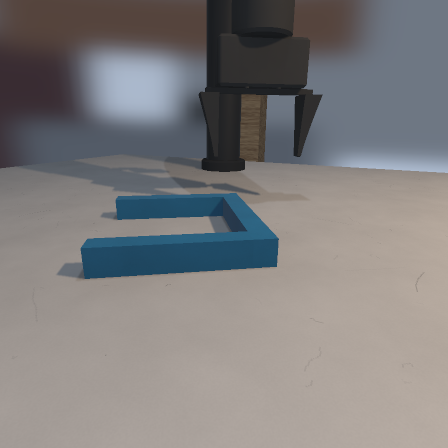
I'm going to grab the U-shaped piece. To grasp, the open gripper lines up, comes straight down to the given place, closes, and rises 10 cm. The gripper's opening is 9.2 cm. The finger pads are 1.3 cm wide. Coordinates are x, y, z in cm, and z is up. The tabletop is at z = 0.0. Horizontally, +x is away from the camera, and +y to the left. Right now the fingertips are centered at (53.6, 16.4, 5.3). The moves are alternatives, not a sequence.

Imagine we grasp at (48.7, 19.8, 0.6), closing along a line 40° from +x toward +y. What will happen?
It slips out as the fingers close.

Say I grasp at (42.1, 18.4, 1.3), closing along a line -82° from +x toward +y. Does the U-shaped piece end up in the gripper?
Yes.

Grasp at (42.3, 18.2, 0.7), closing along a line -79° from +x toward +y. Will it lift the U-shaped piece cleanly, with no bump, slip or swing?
Yes

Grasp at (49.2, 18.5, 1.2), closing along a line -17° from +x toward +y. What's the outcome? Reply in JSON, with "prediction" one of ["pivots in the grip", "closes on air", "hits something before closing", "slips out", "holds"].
{"prediction": "hits something before closing"}

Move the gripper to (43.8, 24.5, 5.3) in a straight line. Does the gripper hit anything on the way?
No

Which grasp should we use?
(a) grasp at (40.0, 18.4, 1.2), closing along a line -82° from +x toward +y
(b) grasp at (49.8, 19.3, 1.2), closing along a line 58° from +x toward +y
(a)
